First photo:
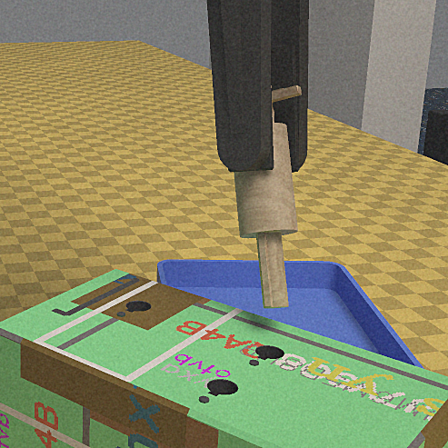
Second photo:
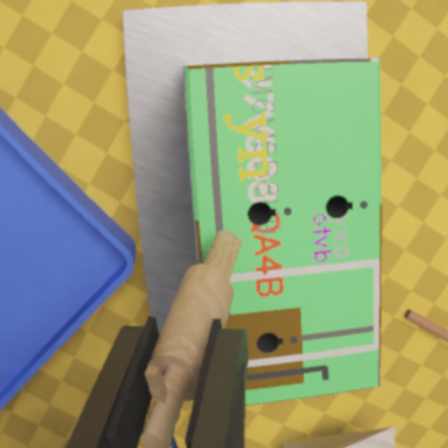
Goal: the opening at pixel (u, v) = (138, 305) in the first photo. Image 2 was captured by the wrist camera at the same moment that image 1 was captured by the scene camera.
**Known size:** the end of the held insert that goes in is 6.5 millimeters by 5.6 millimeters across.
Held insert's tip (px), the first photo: (276, 307)
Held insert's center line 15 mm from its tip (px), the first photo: (269, 240)
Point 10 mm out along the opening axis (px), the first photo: (139, 266)
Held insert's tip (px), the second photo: (226, 239)
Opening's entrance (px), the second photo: (268, 343)
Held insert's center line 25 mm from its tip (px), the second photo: (198, 317)
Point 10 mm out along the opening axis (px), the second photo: (274, 361)
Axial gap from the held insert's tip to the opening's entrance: 6.1 mm
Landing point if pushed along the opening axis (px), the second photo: (224, 231)
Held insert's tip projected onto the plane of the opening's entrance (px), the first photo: (273, 332)

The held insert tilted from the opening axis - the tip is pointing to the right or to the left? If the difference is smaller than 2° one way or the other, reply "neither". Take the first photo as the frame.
Right

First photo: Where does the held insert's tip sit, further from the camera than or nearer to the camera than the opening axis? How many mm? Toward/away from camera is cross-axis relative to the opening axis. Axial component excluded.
8.4 mm nearer

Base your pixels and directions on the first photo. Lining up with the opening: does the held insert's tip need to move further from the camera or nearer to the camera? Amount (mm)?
8.4 mm further

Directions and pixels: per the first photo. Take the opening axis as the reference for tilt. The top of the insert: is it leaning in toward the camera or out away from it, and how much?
Out away from the camera, 28 degrees

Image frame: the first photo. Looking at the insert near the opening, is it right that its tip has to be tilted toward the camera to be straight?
No
